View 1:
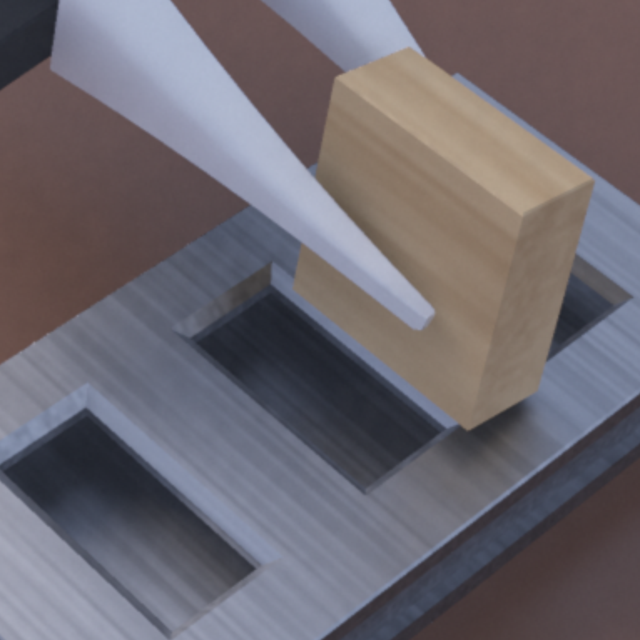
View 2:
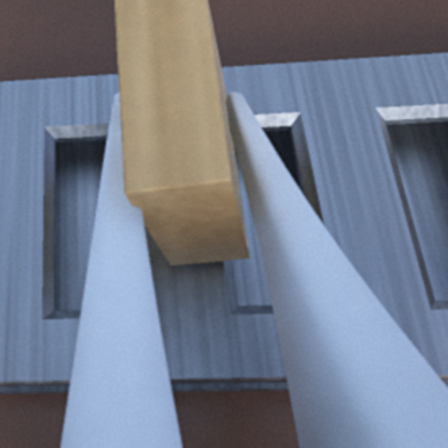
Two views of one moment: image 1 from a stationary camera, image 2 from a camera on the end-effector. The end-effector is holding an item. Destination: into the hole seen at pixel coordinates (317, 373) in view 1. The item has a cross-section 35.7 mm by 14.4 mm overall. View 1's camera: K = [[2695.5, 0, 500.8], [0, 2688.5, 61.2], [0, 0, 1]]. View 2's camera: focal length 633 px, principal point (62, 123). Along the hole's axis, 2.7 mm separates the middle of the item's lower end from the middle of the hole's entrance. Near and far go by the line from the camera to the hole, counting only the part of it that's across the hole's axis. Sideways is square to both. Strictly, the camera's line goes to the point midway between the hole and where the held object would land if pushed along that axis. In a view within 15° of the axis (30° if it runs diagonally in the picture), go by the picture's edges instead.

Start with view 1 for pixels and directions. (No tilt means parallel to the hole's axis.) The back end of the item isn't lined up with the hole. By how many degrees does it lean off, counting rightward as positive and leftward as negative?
+7.7°
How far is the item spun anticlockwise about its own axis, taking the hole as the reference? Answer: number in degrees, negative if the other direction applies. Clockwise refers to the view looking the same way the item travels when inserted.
0.0
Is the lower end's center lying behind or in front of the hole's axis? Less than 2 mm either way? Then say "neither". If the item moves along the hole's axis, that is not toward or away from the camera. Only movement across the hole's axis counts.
behind
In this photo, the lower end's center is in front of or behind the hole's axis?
behind
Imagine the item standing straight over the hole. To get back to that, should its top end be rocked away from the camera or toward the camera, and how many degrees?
Toward the camera, 8.6 degrees.
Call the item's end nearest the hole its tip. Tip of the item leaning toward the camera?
Yes
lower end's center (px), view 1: (413, 341)
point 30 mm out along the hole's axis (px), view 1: (320, 228)
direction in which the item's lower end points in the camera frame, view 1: [-0.20, 0.81, 0.55]
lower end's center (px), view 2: (199, 173)
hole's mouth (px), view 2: (268, 206)
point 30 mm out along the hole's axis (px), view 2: (300, 135)
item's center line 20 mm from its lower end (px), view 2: (184, 129)
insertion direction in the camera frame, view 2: [0.12, 0.48, 0.87]
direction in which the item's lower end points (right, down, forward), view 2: [0.31, 0.45, 0.84]
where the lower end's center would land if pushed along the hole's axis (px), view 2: (199, 179)
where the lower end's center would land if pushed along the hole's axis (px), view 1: (412, 353)
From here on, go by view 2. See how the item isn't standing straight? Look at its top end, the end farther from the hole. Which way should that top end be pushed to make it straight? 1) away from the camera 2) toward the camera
1
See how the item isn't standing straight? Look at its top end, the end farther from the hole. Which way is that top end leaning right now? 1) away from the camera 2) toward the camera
2
